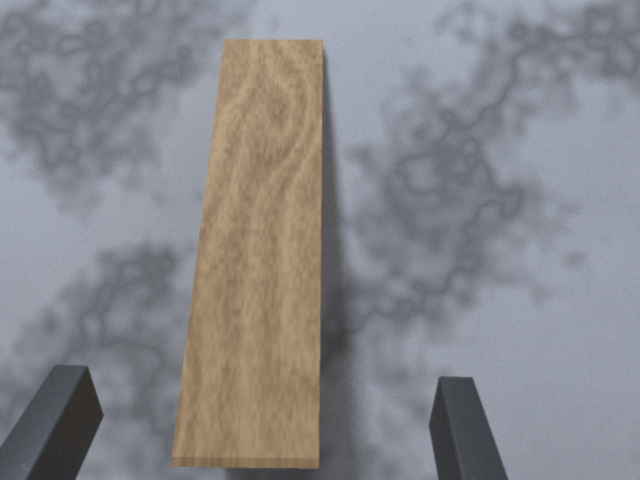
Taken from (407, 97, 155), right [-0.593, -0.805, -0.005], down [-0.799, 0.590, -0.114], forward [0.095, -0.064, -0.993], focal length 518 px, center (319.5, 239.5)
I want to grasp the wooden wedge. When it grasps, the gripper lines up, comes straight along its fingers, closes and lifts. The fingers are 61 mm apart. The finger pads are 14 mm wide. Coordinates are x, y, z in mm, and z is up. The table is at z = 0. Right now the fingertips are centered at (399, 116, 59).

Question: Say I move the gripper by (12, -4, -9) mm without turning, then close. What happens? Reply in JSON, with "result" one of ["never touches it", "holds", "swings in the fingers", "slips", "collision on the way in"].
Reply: {"result": "never touches it"}

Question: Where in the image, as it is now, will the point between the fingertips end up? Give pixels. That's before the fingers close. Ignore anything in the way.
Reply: (250, 327)

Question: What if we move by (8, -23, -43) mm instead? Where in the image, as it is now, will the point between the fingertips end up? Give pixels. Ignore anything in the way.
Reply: (334, 290)

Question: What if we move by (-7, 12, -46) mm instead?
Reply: (261, 415)

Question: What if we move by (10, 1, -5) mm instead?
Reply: (233, 351)

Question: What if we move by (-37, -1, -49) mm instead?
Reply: (369, 474)

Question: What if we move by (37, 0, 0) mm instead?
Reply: (149, 233)
